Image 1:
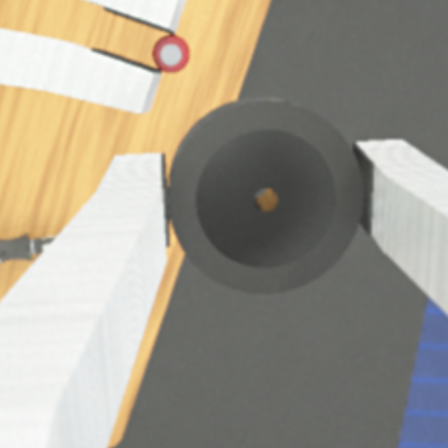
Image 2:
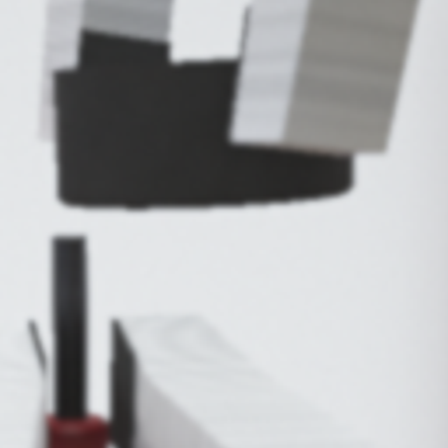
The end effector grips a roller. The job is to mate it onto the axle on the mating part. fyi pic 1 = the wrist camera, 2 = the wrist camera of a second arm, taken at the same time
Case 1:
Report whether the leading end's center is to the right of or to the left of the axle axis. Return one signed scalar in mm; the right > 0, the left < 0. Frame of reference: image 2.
15.3
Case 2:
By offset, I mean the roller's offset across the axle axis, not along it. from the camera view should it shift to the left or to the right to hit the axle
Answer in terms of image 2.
to the left
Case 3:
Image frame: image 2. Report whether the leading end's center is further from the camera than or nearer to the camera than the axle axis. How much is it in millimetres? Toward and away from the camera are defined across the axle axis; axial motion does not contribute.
further, 27.9 mm
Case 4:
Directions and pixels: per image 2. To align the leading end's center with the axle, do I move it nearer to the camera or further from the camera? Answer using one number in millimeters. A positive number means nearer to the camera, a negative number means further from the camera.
27.9
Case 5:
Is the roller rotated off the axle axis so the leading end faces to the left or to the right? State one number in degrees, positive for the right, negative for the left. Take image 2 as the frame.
1.0
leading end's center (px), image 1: (256,186)
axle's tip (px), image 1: (170,54)
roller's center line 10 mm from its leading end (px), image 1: (261,194)
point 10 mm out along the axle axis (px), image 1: (170,55)
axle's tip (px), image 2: (69,235)
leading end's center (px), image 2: (202,198)
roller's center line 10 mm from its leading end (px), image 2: (202,116)
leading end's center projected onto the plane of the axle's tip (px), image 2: (202,212)
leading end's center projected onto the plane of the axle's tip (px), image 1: (255,184)
